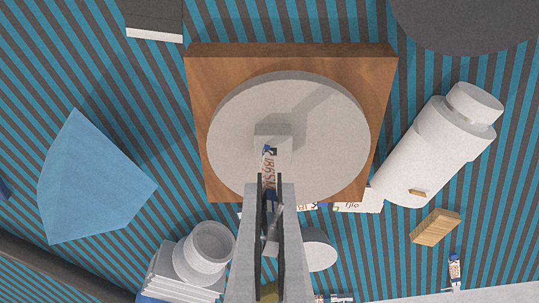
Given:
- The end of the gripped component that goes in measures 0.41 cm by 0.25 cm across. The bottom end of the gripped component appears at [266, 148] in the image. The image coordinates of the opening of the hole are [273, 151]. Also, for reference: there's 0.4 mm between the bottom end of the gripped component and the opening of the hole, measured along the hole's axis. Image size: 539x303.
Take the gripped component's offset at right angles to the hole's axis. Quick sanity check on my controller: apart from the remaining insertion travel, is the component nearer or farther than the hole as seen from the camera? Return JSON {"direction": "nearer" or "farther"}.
{"direction": "nearer"}
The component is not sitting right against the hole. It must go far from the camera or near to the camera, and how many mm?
Far from the camera, by 2.5 mm.
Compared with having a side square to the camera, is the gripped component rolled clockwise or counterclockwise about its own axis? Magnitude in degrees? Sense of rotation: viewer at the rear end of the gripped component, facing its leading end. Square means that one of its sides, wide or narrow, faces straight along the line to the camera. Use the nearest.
Can't tell exactly from this view: probably between 47° clockwise and 12° clockwise. A closer look or another angle would help.
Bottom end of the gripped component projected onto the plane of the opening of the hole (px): [266, 147]
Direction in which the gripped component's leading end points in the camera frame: [-0.04, -0.53, 0.85]
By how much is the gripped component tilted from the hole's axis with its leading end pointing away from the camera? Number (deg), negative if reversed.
+8
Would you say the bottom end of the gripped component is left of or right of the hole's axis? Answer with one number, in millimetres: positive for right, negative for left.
-3.3
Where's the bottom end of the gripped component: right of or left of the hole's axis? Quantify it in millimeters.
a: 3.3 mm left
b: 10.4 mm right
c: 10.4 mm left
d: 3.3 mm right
a
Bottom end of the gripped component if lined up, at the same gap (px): [273, 152]
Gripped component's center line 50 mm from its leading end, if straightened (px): [264, 243]
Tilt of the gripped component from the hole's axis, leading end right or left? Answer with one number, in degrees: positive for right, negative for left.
-2
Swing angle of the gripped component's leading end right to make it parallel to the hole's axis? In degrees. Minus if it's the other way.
+2
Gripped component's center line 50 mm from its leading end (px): [270, 229]
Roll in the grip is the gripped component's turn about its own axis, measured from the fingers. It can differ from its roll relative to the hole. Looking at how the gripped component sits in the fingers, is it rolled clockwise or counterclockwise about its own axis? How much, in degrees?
Hard to tell from this view: somewhere between 39° clockwise and 5° clockwise. I'd look again from closer, or from another side.
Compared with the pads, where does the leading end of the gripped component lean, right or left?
Left
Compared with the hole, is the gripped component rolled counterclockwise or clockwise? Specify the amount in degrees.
Hard to tell from this view: probably between 26° clockwise and 8° counterclockwise. I'd look again from closer, or from another side.
